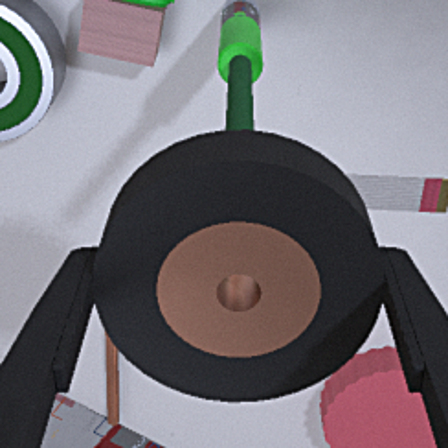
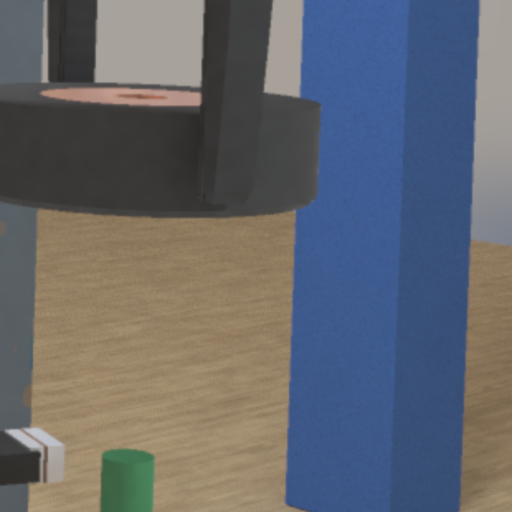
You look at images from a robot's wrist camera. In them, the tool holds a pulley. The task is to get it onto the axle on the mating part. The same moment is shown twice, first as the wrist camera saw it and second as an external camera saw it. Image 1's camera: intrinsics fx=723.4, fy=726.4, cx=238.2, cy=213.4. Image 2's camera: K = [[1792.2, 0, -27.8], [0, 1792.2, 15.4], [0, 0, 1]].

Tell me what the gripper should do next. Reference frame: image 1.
It's lined up and straight, so guide it straight on.
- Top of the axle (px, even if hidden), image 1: [239, 165]
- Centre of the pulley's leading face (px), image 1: [238, 251]
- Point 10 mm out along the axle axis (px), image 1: [239, 190]
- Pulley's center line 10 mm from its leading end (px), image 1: [238, 291]
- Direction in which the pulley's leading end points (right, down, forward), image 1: [0.00, -0.49, 0.87]
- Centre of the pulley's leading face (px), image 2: [136, 192]
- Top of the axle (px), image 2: [128, 455]
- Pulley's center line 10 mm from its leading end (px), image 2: [139, 101]
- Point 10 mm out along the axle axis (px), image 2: [131, 365]
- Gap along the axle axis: 29.1 mm
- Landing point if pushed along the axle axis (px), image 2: [127, 455]
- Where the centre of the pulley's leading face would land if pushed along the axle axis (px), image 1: [239, 165]
